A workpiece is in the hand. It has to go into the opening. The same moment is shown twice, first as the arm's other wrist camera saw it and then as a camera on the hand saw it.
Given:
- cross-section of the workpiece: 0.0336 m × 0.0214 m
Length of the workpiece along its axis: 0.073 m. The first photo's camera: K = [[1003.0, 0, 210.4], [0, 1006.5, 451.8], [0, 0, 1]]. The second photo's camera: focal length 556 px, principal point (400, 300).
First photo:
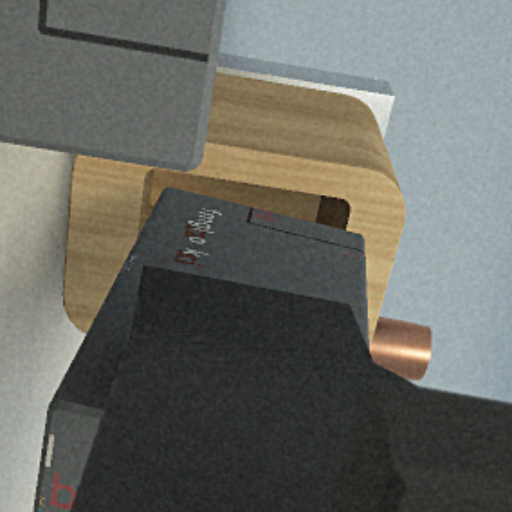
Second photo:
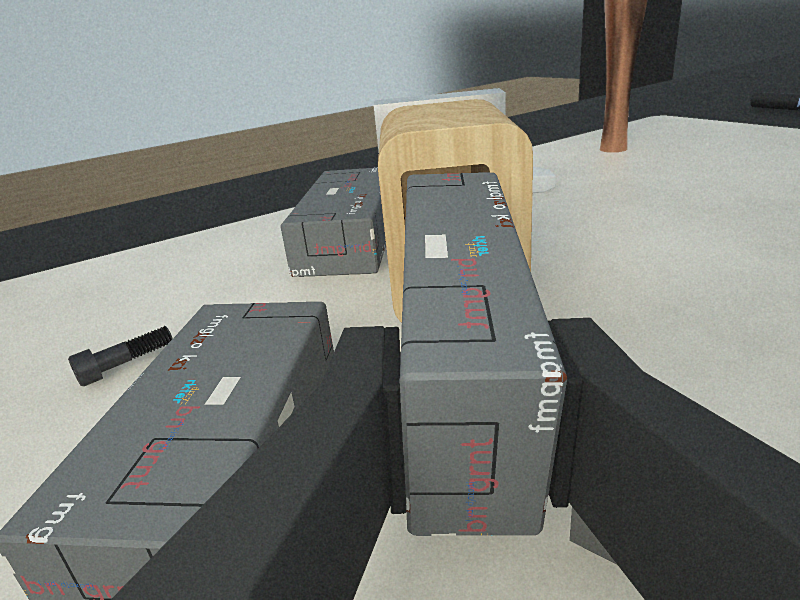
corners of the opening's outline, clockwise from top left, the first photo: (145, 166), (353, 200), (323, 321), (130, 291)
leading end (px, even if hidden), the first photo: (250, 270)
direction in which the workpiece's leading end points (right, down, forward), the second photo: [0.02, -0.54, 0.84]
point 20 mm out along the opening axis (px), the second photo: (456, 261)
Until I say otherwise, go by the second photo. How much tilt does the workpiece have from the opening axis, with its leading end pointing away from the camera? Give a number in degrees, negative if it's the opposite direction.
-4.7
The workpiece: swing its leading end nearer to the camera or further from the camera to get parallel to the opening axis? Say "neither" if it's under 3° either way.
further
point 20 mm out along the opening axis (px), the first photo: (237, 299)
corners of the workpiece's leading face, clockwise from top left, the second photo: (409, 176), (494, 174), (488, 289), (413, 291)
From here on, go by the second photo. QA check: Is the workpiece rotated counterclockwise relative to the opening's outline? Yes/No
No
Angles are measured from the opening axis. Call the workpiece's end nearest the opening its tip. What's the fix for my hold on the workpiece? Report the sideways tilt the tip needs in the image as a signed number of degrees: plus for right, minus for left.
-3.8°
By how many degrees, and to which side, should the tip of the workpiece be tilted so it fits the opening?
3.8° to the left
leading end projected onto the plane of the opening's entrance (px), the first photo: (250, 249)
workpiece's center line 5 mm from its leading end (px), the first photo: (247, 281)
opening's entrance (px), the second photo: (448, 232)
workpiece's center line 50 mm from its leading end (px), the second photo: (466, 361)
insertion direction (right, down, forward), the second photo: [-0.02, -0.46, 0.89]
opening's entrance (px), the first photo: (238, 247)
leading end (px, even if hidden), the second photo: (451, 236)
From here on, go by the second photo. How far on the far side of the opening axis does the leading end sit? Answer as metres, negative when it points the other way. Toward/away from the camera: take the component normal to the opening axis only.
-0.0020
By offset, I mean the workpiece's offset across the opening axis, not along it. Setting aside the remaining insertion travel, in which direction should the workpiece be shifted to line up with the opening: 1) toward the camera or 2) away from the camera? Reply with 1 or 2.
2
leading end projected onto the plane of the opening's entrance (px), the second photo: (448, 225)
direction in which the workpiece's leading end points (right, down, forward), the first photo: [0.12, -0.51, 0.85]
